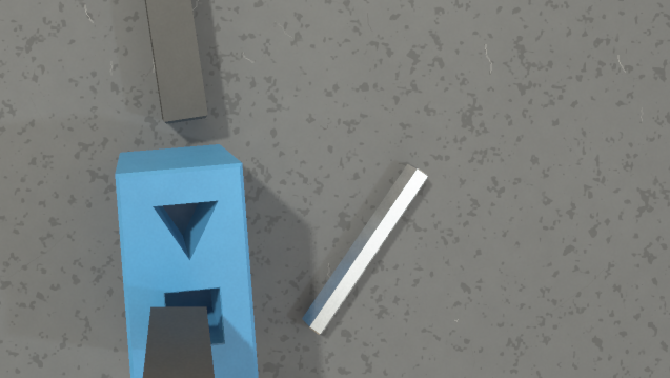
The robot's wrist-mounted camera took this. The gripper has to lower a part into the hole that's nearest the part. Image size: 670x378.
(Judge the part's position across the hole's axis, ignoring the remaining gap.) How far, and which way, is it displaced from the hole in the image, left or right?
5.4 mm left

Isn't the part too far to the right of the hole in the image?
No

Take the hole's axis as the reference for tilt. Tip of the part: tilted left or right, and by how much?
Right by 4°

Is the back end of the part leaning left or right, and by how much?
Left, 4°

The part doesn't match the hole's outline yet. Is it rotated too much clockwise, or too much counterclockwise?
It's rotated too much clockwise.

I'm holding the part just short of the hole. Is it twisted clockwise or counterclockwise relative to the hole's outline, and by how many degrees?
Clockwise, 4 degrees.

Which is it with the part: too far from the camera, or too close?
Too far from the camera, 0.8 mm.
